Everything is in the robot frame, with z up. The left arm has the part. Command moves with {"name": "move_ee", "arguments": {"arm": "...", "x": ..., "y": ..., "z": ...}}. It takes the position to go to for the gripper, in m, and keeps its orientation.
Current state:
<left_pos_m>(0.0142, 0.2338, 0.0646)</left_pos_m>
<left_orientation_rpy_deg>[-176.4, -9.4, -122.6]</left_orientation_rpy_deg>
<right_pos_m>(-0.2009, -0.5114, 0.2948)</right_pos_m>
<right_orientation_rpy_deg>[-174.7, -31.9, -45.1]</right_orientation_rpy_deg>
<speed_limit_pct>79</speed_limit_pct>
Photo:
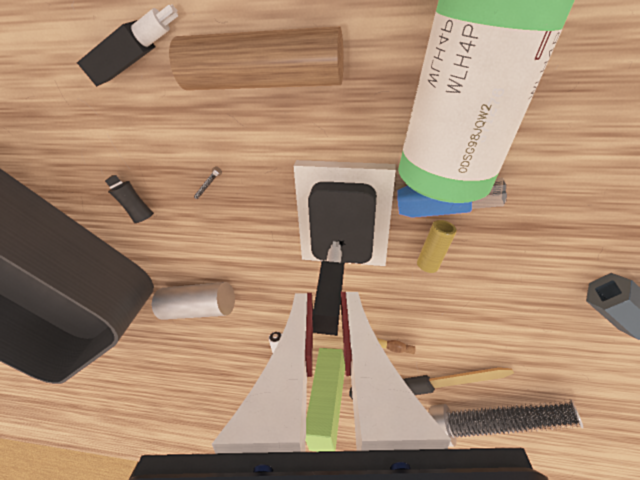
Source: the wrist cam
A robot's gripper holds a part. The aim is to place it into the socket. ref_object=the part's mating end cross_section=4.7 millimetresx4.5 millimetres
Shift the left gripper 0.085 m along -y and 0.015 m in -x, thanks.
{"name": "move_ee", "arguments": {"arm": "left", "x": -0.0008, "y": 0.1488, "z": 0.0646}}
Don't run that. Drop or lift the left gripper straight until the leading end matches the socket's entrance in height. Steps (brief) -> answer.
Now at (0.0142, 0.2338, 0.0646)
Move by (0.0000, 0.0000, -0.0085)
x: 0.0142 + 0.0000 = 0.0142
y: 0.2338 + 0.0000 = 0.2338
z: 0.0646 - 0.0085 = 0.0561
So: {"name": "move_ee", "arguments": {"arm": "left", "x": 0.0142, "y": 0.2338, "z": 0.0561}}
